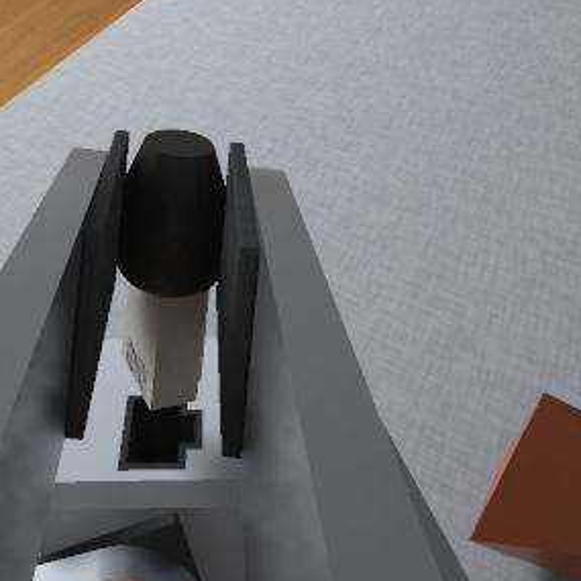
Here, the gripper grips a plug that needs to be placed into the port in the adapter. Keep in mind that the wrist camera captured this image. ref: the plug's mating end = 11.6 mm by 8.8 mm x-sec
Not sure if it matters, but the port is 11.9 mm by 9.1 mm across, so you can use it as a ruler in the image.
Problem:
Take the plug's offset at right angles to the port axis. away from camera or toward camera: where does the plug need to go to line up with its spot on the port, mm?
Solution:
away from camera, 1.4 mm

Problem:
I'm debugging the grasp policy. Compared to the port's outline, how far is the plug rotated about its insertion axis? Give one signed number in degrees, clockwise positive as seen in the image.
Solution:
-25°

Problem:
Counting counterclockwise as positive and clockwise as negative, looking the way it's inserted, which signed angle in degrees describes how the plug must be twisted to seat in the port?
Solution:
-25°

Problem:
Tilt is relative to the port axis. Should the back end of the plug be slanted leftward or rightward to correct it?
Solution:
It should be slanted leftward.

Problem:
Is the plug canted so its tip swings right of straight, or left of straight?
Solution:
Left

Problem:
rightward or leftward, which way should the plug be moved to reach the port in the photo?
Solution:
leftward
